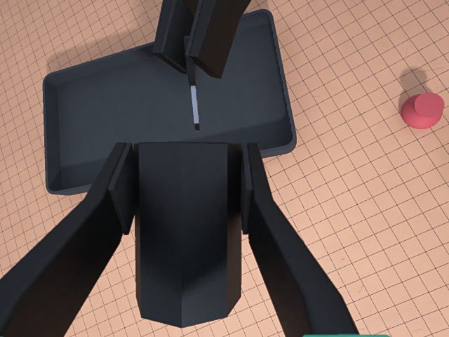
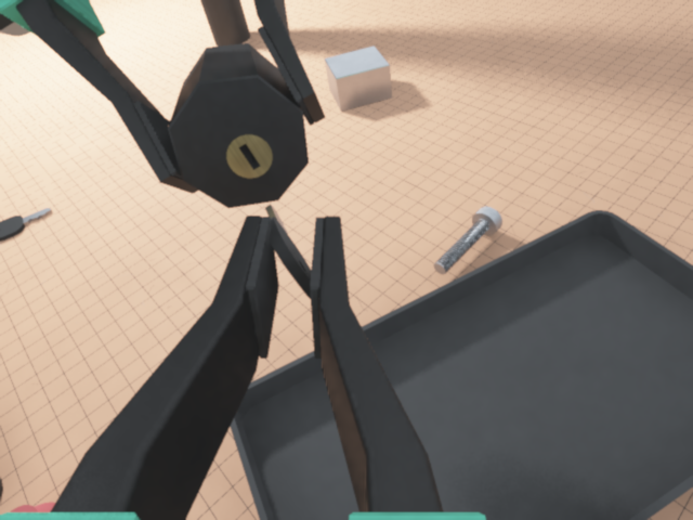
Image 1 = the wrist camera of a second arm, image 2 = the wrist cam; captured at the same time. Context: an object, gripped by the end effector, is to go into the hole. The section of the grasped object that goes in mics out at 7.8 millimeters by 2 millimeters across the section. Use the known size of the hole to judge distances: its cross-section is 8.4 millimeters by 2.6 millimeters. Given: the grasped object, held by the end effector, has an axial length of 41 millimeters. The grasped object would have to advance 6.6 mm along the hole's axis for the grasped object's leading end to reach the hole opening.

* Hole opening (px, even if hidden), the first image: (188, 143)
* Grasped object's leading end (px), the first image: (197, 130)
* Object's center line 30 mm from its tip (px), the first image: (191, 64)
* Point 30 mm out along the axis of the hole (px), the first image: (188, 68)
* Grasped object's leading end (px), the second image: (272, 211)
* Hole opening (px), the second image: (249, 157)
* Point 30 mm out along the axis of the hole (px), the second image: (255, 198)
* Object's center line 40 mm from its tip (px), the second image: (301, 277)
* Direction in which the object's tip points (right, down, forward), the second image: [-0.31, -0.50, 0.81]
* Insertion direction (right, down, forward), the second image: [-0.22, -0.54, 0.81]
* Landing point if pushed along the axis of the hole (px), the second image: (270, 202)
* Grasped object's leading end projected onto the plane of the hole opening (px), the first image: (197, 145)

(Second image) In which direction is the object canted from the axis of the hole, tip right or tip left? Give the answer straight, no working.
Left

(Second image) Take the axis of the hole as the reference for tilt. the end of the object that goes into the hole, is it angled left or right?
left

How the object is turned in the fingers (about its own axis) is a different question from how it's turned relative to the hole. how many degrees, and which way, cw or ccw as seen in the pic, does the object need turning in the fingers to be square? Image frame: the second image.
28° cw

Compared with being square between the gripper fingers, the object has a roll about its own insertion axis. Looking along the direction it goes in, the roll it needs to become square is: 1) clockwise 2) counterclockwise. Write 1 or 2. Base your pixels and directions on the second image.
1

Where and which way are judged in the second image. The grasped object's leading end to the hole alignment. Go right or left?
Left

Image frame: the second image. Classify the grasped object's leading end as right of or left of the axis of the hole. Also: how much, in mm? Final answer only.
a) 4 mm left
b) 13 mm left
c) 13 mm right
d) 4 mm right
d

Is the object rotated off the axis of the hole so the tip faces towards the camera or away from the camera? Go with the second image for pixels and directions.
Away

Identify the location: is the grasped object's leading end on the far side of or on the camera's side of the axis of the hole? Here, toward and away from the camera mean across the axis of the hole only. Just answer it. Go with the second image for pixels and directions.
Far side

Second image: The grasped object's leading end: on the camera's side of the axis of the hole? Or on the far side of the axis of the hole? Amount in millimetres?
Far side, 16 mm
